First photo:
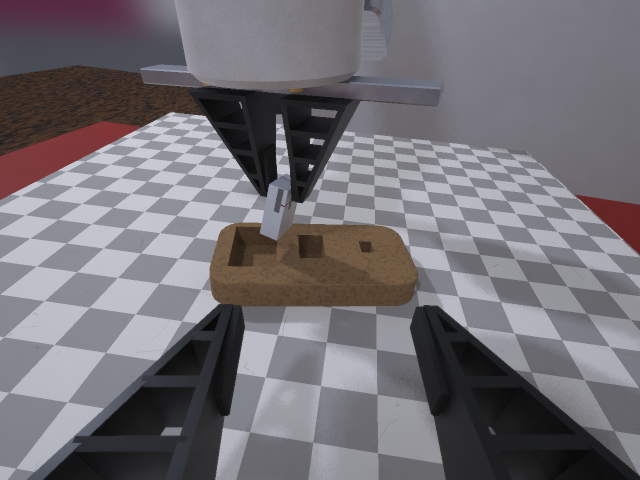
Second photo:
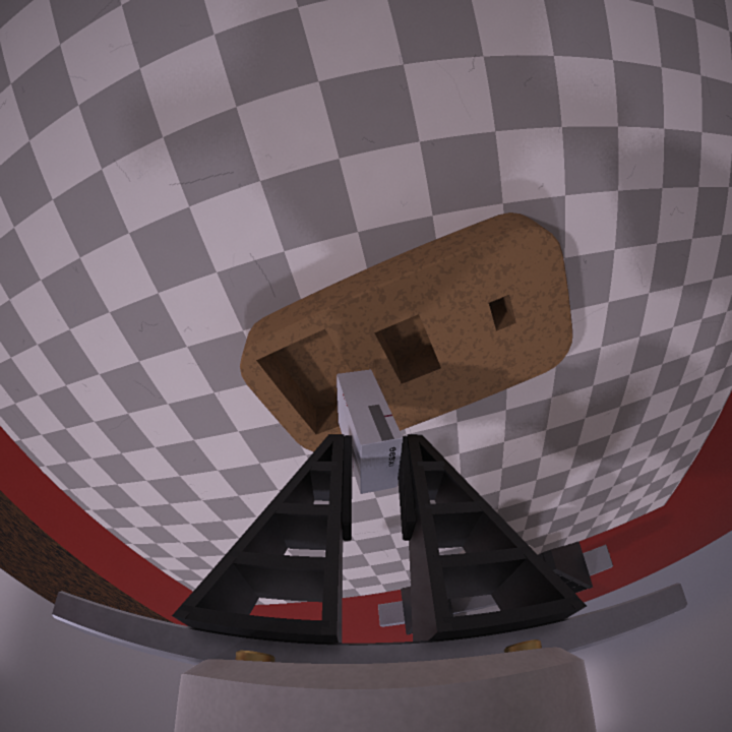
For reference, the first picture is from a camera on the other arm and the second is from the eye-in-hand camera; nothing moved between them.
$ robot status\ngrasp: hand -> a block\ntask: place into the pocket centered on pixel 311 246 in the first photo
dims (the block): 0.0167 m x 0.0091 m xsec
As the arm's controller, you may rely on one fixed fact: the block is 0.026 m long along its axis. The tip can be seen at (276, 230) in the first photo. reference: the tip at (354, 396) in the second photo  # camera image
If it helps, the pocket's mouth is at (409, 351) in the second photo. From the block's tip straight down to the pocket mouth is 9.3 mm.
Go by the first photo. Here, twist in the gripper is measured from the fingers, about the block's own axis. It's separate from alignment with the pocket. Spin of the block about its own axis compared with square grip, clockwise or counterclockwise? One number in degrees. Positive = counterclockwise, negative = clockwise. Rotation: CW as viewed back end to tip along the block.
1
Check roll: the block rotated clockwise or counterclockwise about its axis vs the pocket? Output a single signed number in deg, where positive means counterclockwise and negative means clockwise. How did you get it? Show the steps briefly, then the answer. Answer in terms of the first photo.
Across its tip, its midline runs from (267, 226) to (284, 233)
Matched to the pocket, that would run from (266, 228) to (285, 231)
So it's rolled about 26° clockwise
Answer: -26
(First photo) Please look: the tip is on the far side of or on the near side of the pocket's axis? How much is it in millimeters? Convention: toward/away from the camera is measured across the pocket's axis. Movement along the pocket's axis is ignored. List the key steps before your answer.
The first photo: tip at (276, 230), pocket at (311, 246)
The second photo: tip at (354, 396), pocket at (409, 351)
Let g be the gap along the axis, d the offset away from the first photo's camera, and s the offset to the right in the first photo
s ≈ -18.0 mm
In the first photo it looks 6.5 mm out along the axis: 0.83 g + 0.56 d + 0.03 s = 6.5
In the second photo it looks 7.5 mm out along the axis: 0.61 g - 0.79 d - 0.06 s = 7.5
Solving: g = 9.2 mm, d = -1.0 mm
Answer: 1.0 mm to the near side
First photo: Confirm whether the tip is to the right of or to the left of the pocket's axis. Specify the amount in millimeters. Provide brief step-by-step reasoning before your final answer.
Tip at (276, 230), pocket at (311, 246)
Gap along the axis ≈ 9.3 mm
Pushed straight in, it lands at (275, 245)
Its miss has a component of 35.6 px left
Scale that way ≈ 1.97 px/mm
Offset = 35.6 / 1.97 = 18.1 mm
Answer: 18.1 mm left
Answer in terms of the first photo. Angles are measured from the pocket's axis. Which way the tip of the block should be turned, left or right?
It should be turned to the right.
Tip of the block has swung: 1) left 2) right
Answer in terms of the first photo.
1
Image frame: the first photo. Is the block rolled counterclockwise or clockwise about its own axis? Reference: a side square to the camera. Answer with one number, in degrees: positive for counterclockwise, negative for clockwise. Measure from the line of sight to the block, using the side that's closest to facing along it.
-20
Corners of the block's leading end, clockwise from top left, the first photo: (259, 233), (275, 220), (291, 226), (276, 241)
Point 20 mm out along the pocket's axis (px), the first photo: (314, 211)
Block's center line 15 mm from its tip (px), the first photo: (281, 203)
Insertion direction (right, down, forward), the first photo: [-0.07, 0.83, 0.55]
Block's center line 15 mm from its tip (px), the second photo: (367, 434)
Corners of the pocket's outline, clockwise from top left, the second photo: (374, 332), (418, 314), (441, 368), (401, 384)
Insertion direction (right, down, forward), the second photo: [-0.09, -0.61, 0.79]
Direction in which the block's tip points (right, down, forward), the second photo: [-0.25, -0.54, 0.80]
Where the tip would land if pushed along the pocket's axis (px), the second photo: (352, 375)
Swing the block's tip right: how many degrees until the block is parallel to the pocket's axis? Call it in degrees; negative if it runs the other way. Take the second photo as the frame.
10
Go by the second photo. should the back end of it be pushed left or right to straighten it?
left
